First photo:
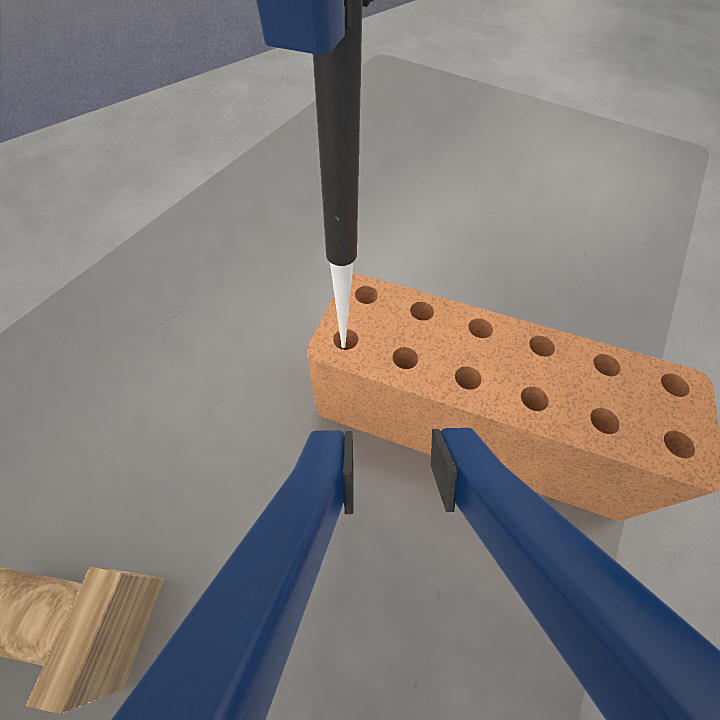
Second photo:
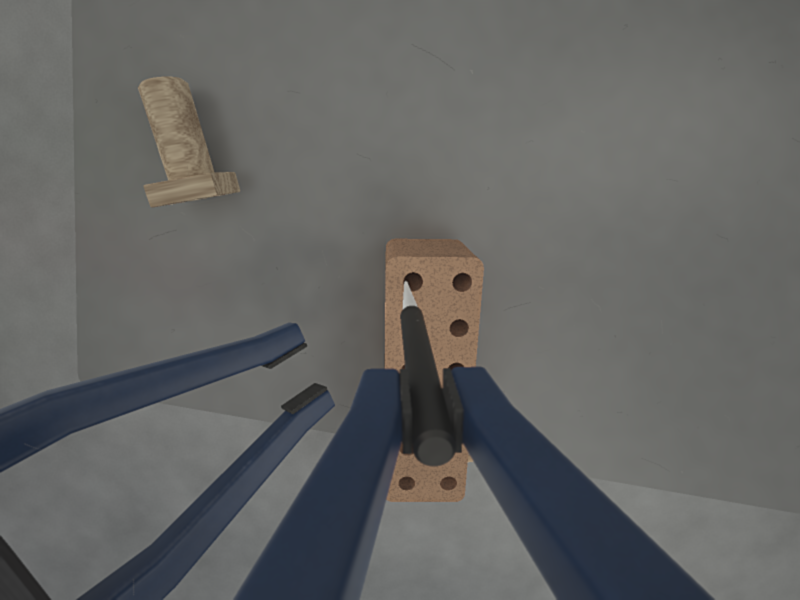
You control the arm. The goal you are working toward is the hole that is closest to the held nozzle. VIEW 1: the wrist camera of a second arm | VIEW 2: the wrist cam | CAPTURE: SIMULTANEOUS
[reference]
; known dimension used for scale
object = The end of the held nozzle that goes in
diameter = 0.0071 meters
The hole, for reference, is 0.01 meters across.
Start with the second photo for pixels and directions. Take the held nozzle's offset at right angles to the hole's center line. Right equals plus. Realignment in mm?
3.6 mm
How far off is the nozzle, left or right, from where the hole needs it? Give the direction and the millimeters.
3.6 mm left
